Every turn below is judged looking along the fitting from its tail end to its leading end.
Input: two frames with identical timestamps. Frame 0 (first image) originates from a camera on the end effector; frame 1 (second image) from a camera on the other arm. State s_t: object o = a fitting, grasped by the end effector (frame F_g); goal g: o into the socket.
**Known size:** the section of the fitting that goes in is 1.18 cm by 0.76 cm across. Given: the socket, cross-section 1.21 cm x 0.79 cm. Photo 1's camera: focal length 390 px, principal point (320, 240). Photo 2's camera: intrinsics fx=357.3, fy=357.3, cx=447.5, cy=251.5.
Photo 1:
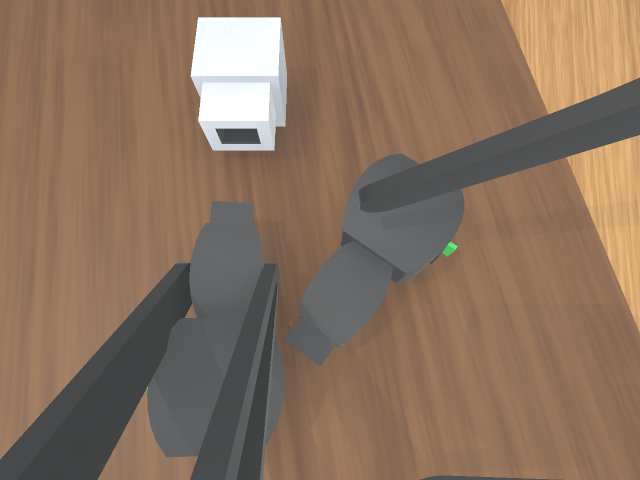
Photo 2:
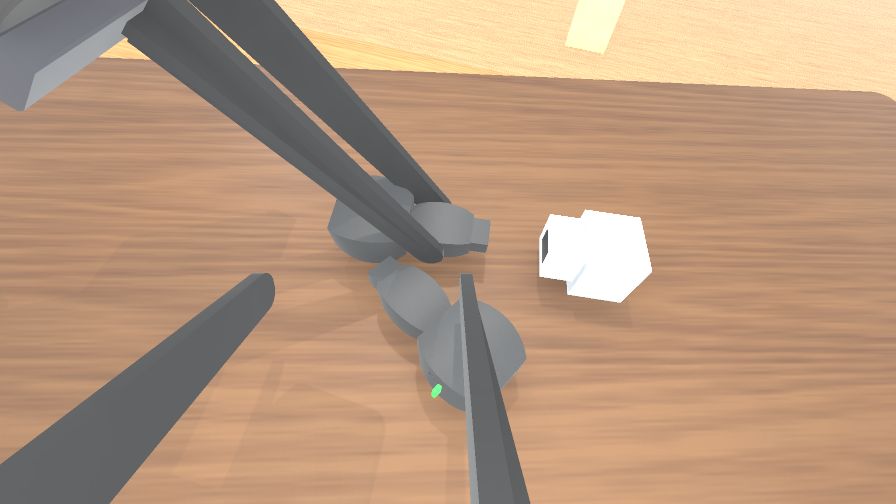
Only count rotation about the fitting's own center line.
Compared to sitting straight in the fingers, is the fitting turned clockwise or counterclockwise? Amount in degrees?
clockwise, 10°
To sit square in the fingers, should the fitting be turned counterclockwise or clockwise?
counterclockwise
